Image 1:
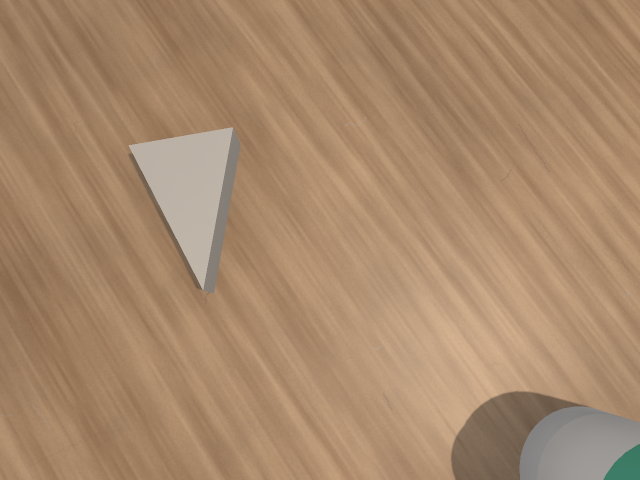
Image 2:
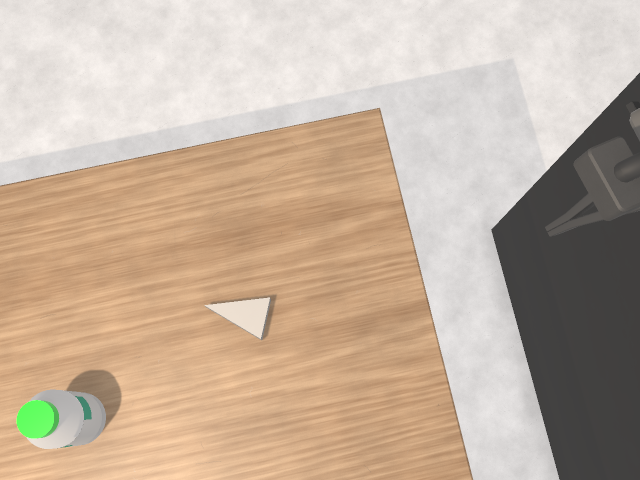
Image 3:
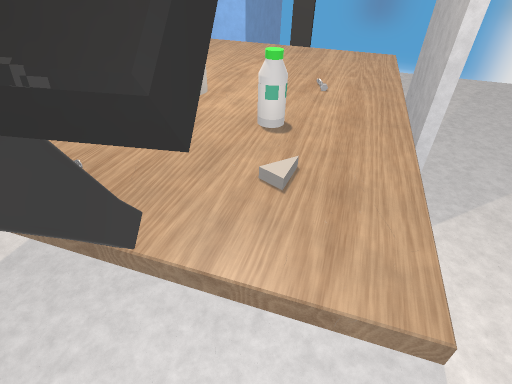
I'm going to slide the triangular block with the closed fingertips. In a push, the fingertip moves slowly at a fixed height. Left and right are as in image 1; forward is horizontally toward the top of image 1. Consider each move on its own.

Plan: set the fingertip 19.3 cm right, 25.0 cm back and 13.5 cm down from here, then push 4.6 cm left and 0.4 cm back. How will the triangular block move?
It slides, and turns clockwise by about 50° (seen from above).

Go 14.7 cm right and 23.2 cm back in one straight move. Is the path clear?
Yes

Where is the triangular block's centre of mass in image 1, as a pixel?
(194, 192)
